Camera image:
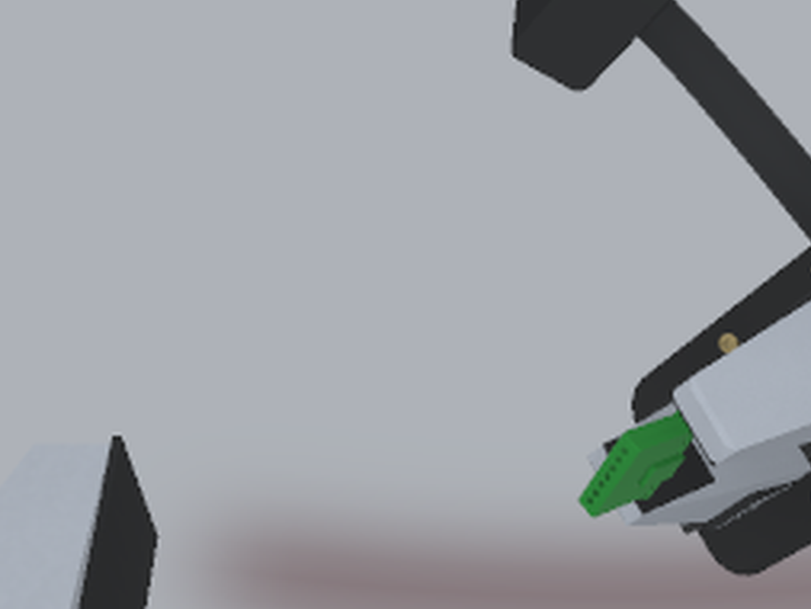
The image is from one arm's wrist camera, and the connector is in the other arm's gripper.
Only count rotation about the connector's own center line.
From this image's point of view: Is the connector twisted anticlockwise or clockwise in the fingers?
anticlockwise
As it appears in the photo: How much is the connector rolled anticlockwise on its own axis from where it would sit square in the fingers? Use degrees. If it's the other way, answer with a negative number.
14.8
